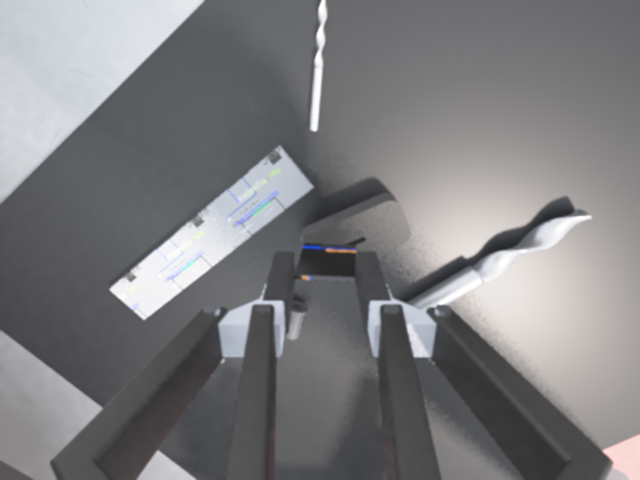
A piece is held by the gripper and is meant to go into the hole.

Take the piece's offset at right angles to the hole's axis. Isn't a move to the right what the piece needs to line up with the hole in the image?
Yes

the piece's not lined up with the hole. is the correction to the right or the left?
to the right

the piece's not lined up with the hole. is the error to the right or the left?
to the left

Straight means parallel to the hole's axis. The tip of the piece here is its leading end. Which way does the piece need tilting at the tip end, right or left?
Left

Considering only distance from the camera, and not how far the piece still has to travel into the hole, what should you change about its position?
Move it farther from the camera

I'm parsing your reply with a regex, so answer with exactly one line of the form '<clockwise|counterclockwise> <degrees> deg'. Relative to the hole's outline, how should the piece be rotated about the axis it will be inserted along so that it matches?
counterclockwise 24.8 deg

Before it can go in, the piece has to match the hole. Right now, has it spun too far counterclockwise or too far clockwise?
clockwise
